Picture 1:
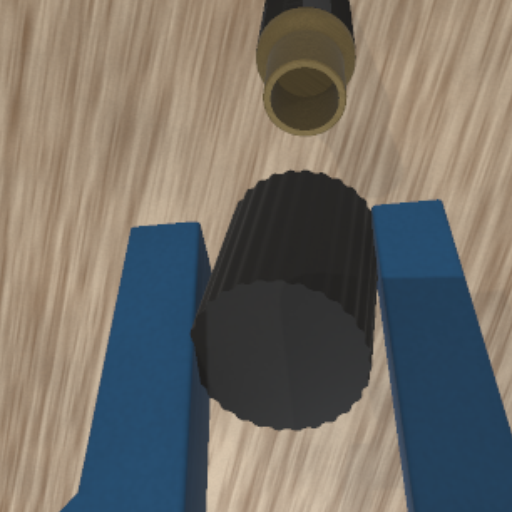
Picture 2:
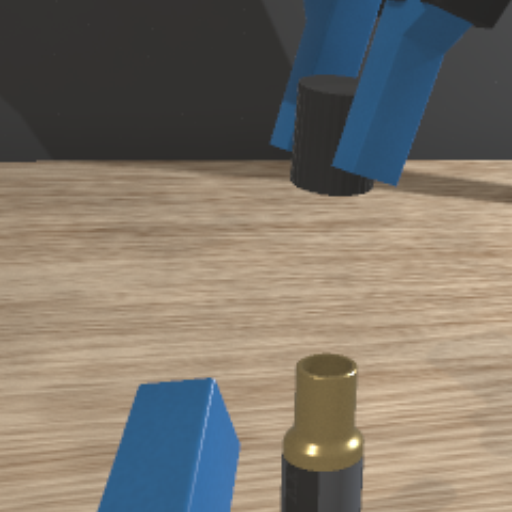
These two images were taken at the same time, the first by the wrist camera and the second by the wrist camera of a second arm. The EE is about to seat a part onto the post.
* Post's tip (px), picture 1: [304, 99]
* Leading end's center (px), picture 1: [304, 236]
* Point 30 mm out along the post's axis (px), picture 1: [302, 171]
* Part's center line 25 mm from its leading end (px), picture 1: [279, 353]
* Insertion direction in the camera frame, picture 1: [0.03, -0.34, 0.94]
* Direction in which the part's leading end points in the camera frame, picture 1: [0.13, -0.35, 0.93]
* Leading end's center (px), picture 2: [331, 182]
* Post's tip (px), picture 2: [327, 365]
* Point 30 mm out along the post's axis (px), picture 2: [331, 258]
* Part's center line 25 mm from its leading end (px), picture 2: [341, 88]
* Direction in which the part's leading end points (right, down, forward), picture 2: [-0.13, 0.95, 0.30]
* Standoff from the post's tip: 50.5 mm
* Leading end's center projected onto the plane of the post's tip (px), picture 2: [324, 364]
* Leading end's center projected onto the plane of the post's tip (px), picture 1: [307, 96]

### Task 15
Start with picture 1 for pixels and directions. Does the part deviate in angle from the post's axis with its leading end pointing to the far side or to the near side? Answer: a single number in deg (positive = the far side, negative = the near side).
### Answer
-1

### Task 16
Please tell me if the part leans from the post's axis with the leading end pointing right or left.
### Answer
Right

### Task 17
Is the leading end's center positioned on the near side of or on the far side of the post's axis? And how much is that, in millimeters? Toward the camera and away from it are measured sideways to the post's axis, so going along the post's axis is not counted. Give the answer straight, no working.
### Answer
Near side, 0.6 mm

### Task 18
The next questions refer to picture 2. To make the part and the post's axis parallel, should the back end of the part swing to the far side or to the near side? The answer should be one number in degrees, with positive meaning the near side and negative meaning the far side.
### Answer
-5
